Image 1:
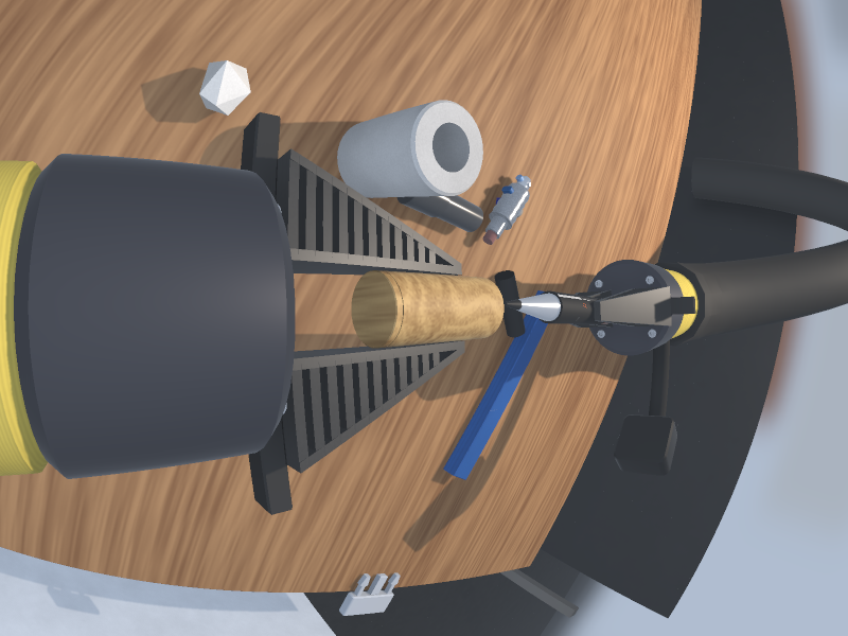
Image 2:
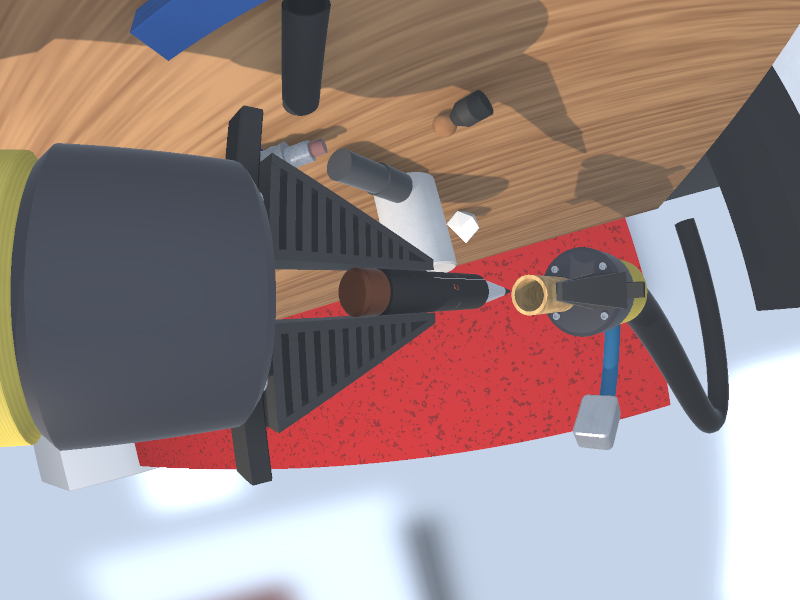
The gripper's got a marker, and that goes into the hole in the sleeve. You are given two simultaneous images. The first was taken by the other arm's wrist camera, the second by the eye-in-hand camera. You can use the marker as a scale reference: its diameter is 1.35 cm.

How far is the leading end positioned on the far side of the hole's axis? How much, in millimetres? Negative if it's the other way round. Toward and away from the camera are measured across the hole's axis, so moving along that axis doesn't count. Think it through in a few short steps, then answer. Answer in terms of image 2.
Image 2: leading end at (509, 291), hole at (529, 295)
Image 1: leading end at (505, 303), hole at (479, 307)
Let g be the gap along the axis, d the offset away from image 2's camera, and s the offset downward in image 2
s ≈ -1.9 mm
In image 2 it looks 9.0 mm out along the axis: 0.45 g + 0.89 d + 0.01 s = 9.0
In image 1 it looks 9.4 mm out along the axis: 0.64 g - 0.04 d + 0.77 s = 9.4
Solving: g = 17.1 mm, d = 1.5 mm
=> 1.5

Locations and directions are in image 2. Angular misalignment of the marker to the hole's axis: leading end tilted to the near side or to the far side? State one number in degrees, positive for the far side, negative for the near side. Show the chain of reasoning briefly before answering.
If it were straight, the marker would be seen about 29° from end-on
It's seen about 27° from end-on
Its back end leans 29 - 27 = 2° to the near side, so its leading end points to the far side
=> 2
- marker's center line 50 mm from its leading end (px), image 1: (569, 309)
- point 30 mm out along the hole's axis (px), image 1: (529, 307)
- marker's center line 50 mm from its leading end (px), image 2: (444, 291)
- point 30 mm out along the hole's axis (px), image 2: (497, 295)
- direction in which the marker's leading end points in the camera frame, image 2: [0.68, -0.02, 0.73]
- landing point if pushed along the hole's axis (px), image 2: (526, 291)
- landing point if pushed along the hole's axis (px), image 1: (474, 303)

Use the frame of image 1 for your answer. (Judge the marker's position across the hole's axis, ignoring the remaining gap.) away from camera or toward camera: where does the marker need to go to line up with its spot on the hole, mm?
toward camera, 1.9 mm

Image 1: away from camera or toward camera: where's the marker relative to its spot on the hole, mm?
away from camera, 1.9 mm
